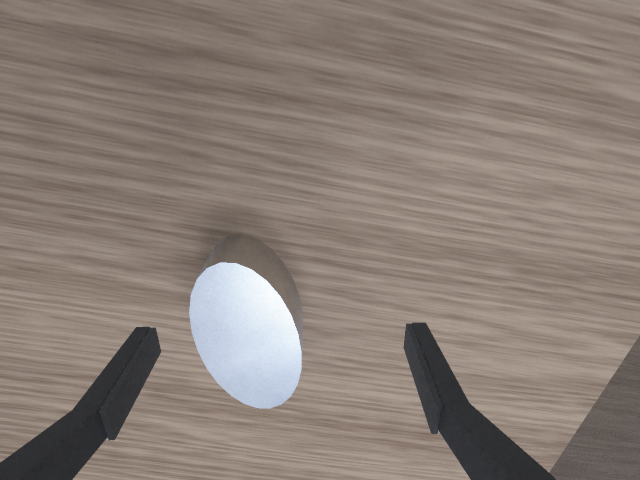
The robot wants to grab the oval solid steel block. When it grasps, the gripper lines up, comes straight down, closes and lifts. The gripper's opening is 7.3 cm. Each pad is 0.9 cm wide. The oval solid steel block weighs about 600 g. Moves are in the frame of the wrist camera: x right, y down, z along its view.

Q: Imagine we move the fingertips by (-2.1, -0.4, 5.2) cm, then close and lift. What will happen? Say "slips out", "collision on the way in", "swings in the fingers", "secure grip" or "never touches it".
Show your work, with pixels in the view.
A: Open fingertips: (161, 299) and (330, 297)
Their height above the table: 1.9 cm
Way in: clear.
The fingers overlap it by 0.9 cm from their tips.
Width at the pads: 4.2 cm
Once gripped, the pads press on it about 10° from head-on.
Weight: about 600 g
Center of mass: (252, 322), 1.7 cm horizontally from the middle of where it's gripped
The pads can hold that.
Answer: secure grip

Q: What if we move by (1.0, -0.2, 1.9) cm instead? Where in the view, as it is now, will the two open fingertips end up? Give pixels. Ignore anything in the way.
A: (211, 320) and (421, 317)

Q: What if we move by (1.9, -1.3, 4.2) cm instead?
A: (248, 280) and (427, 277)

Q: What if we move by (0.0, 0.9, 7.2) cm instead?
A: (221, 318) and (371, 316)

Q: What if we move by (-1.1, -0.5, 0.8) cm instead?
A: (135, 315) and (364, 312)

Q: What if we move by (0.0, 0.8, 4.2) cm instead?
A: (202, 333) and (382, 330)

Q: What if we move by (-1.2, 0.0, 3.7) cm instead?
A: (166, 315) and (352, 312)

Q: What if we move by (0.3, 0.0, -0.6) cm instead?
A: (161, 345) and (421, 340)
